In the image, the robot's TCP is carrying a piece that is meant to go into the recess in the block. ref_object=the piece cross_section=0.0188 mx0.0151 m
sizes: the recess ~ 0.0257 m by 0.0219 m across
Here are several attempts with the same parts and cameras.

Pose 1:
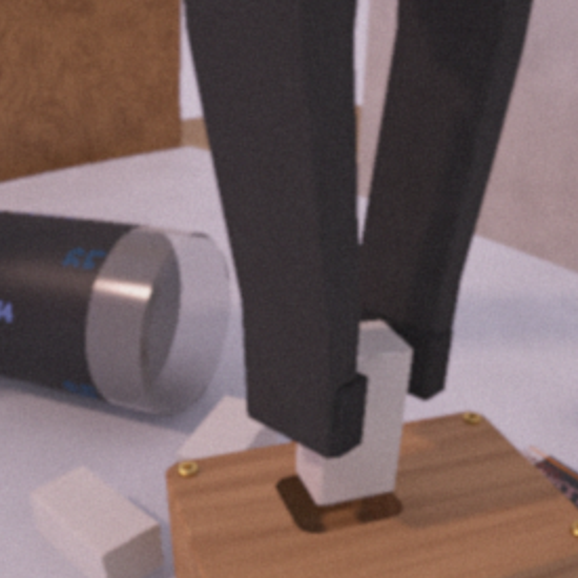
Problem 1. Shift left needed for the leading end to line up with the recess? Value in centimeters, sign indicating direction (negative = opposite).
+0.10
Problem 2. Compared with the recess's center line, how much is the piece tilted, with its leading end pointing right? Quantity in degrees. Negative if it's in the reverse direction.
0
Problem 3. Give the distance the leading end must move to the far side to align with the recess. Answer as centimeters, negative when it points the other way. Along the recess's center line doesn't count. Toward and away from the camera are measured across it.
-0.23
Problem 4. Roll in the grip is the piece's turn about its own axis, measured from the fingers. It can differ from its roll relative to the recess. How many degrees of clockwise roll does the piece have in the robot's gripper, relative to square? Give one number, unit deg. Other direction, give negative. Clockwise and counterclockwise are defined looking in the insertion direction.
+28
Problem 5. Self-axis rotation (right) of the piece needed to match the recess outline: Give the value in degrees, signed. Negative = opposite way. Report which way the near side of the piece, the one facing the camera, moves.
0
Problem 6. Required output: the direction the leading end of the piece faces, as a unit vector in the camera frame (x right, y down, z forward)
[-0.06, 0.84, 0.55]

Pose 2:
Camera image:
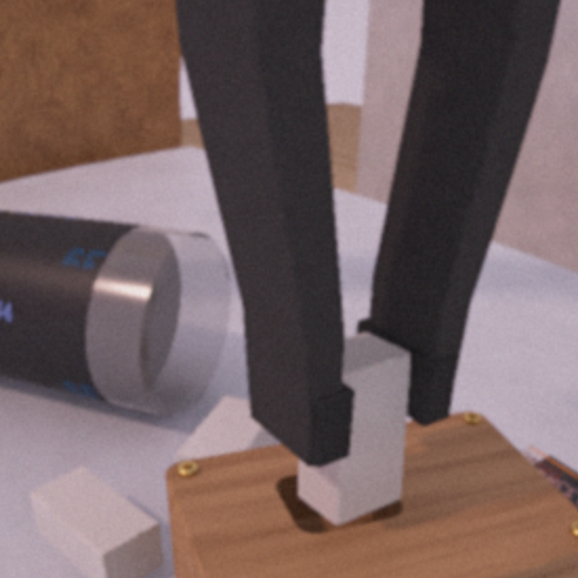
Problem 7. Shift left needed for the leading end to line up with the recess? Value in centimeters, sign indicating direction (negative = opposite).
+0.25
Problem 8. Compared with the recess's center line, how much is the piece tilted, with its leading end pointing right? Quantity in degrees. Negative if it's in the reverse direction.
+3
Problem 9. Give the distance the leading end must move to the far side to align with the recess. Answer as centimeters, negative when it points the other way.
+0.11
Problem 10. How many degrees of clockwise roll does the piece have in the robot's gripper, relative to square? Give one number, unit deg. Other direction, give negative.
0
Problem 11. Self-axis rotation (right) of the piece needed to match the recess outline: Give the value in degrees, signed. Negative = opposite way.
-15
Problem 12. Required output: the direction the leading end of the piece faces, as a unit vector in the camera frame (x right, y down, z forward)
[-0.01, 0.88, 0.48]

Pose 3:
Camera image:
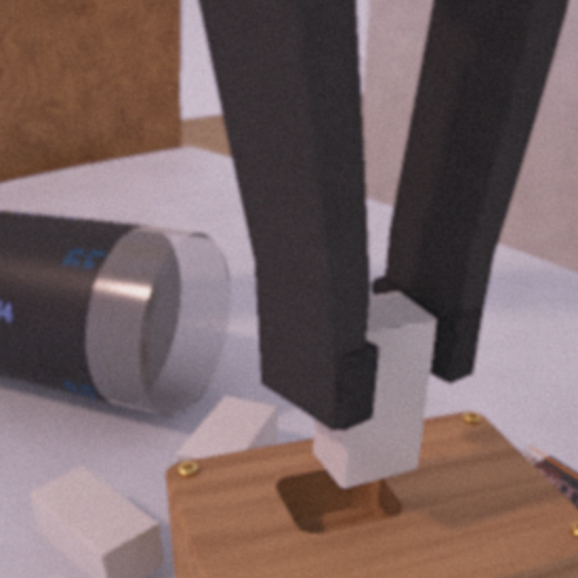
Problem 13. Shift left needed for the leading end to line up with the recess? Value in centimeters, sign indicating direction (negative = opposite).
+0.52
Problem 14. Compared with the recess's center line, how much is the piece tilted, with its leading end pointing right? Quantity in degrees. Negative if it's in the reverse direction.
+1
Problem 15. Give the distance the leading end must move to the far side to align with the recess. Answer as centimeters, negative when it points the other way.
+0.10
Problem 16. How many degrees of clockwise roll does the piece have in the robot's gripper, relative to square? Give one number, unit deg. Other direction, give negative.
+15
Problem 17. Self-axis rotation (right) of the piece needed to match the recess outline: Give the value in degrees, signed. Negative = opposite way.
-4
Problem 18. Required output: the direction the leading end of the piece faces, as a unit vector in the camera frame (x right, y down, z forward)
[-0.04, 0.83, 0.55]

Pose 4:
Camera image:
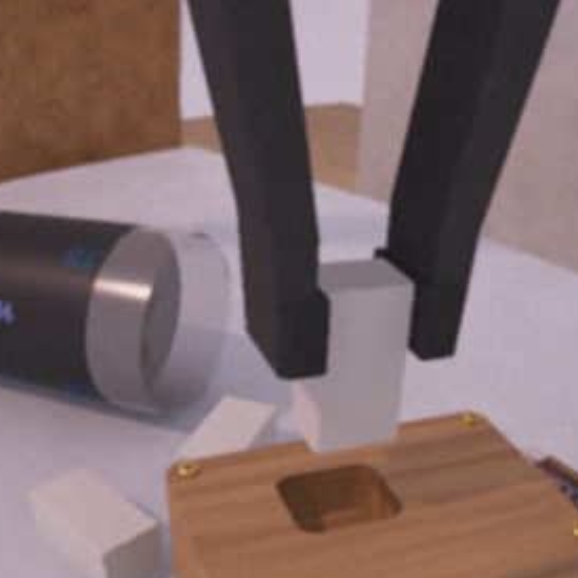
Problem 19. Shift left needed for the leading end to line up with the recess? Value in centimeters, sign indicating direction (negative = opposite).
0.00
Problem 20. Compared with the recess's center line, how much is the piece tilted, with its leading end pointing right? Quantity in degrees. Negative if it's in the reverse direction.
0
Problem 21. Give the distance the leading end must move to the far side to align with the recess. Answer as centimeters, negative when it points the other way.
0.00
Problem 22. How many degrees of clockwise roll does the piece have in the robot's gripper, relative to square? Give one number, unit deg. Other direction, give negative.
0
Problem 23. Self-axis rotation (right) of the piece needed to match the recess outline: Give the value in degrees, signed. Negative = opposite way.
0
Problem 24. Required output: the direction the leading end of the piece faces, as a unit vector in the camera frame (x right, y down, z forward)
[-0.05, 0.83, 0.55]

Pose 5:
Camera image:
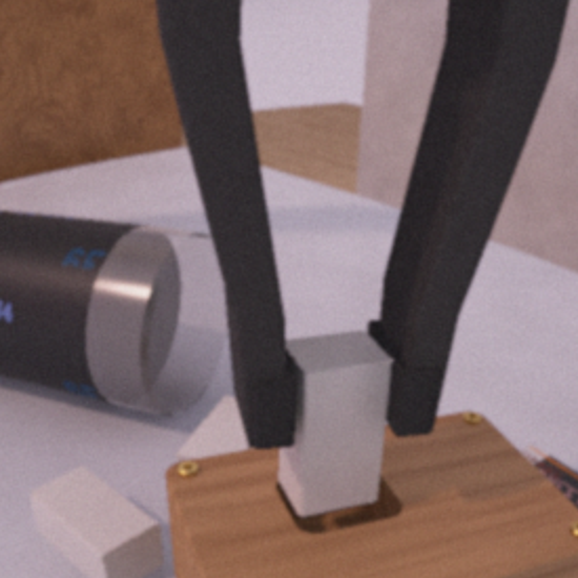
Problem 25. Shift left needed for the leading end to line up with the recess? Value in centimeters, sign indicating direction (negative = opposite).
-0.27
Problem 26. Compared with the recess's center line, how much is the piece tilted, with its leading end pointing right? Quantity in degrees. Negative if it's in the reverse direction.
0
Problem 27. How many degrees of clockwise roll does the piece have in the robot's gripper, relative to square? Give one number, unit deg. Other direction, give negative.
-8
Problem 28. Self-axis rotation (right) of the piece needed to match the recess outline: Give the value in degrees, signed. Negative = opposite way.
0
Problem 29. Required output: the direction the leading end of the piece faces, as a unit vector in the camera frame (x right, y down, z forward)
[-0.05, 0.83, 0.55]

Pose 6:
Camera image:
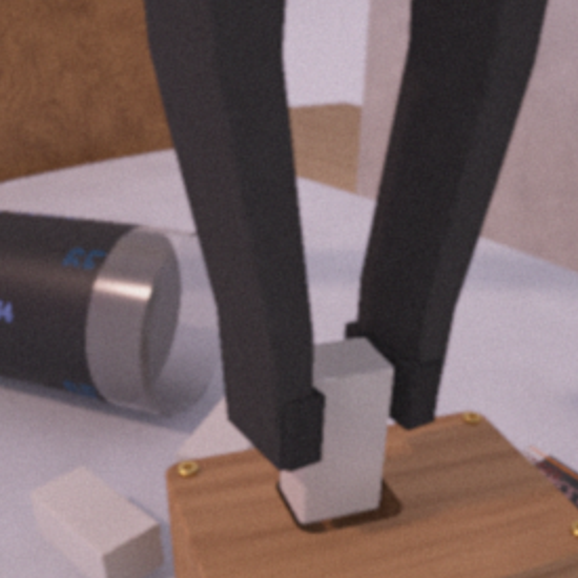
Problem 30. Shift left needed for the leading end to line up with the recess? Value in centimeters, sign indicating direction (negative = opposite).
-0.23
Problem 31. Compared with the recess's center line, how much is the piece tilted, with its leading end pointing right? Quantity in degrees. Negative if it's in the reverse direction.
0
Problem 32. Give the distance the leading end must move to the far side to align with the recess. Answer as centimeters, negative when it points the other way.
+0.04
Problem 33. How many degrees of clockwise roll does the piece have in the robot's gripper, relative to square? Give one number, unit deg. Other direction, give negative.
+12
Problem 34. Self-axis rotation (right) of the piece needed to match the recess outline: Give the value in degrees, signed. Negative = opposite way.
0
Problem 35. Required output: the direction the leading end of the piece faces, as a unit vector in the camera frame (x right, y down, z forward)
[-0.05, 0.83, 0.55]

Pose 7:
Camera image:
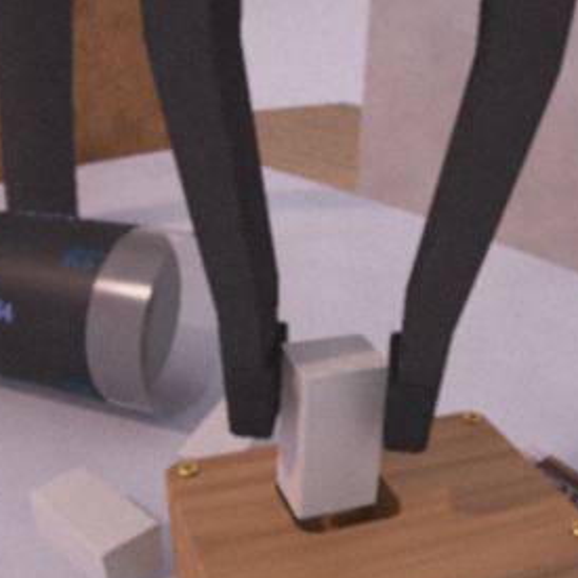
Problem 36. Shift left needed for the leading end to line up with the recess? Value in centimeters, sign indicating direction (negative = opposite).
-0.30
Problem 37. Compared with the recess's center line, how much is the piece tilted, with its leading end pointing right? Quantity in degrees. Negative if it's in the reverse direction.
0
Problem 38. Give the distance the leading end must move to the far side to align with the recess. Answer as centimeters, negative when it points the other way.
-0.04
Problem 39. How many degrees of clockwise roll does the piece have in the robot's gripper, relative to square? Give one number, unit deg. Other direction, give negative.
-27
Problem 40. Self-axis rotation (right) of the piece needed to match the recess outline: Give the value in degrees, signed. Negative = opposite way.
0
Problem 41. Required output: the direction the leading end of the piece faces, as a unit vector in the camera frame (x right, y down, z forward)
[-0.05, 0.83, 0.55]

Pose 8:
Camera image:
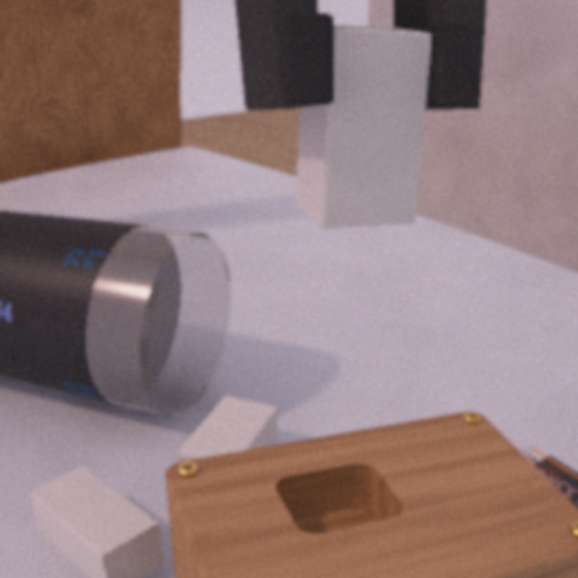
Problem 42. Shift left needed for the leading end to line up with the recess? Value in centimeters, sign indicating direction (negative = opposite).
-0.10
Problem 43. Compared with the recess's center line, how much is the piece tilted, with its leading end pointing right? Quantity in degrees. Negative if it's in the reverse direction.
0
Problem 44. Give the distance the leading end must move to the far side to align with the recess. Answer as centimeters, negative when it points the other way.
-0.19
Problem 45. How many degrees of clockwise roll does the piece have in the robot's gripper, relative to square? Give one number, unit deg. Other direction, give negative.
0
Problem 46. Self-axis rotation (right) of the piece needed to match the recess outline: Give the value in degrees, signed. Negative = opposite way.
+1
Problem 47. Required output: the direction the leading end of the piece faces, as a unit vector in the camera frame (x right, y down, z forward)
[-0.05, 0.84, 0.55]
